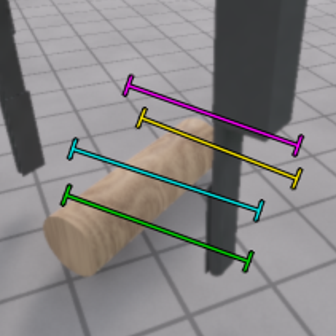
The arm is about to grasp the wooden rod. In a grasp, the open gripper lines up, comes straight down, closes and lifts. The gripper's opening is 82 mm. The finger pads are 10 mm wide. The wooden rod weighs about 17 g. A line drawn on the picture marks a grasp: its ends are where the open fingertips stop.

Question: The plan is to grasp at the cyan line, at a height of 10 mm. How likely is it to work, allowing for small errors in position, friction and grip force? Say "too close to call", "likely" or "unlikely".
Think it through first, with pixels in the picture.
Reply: Open fingertips: [72, 148] and [258, 210]
Way in: clear.
The fingers overlap it by 12 mm from their tips.
Width at the pads: 22 mm
Once gripped, the pads press on it head-on.
Weight: about 17 g
Center of mass: [143, 187], 9 mm horizontally from the middle of where it's gripped
The pads can hold that.
Answer: likely
